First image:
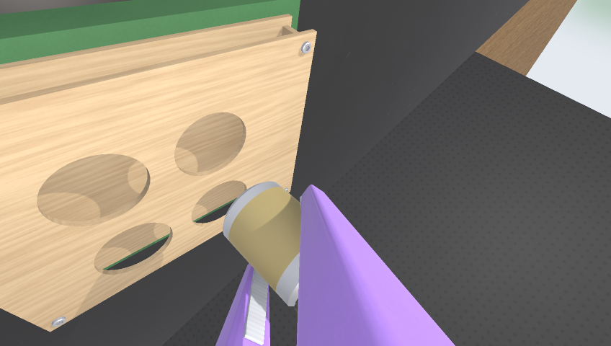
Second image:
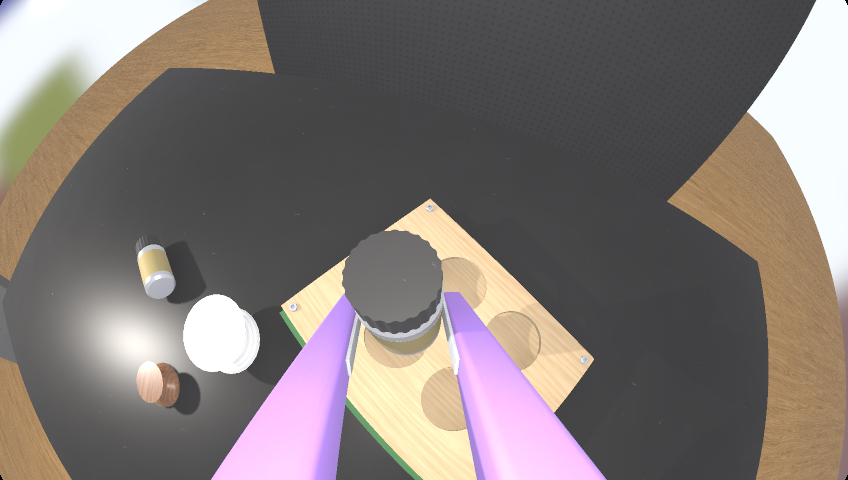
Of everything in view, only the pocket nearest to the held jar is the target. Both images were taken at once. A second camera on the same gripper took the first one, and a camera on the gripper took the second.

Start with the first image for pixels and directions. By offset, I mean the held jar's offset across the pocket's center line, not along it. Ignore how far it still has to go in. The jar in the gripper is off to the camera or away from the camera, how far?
Away from the camera, 1.2 mm.
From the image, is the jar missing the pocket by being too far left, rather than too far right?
Yes
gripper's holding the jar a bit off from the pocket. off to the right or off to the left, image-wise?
to the left
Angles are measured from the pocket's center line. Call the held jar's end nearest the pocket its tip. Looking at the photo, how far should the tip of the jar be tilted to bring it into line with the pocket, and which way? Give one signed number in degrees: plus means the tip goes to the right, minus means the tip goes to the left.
5°
